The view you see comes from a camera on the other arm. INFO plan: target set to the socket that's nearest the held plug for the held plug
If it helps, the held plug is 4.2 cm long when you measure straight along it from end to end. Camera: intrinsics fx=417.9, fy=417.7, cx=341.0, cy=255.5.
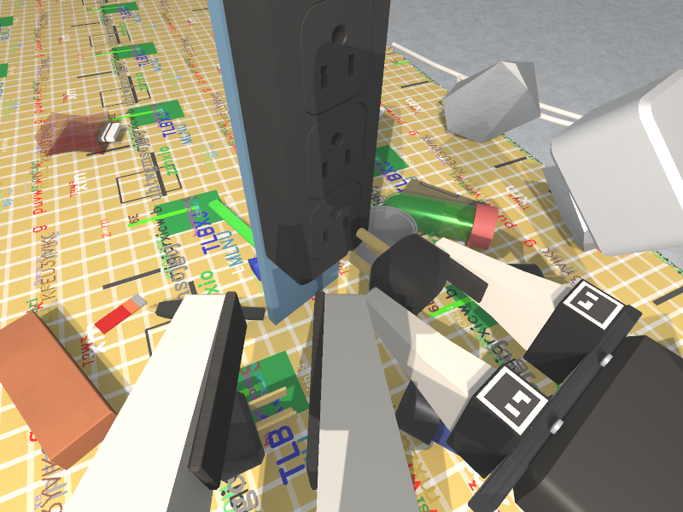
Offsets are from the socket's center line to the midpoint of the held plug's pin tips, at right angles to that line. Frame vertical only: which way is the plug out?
Toward the bottom
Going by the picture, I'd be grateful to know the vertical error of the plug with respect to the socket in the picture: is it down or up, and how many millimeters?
Down, 1 mm
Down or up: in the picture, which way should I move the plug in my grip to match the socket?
up
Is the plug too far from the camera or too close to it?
Too far from the camera, by 12 mm.
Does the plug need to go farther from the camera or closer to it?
Closer to the camera, by 12 mm.
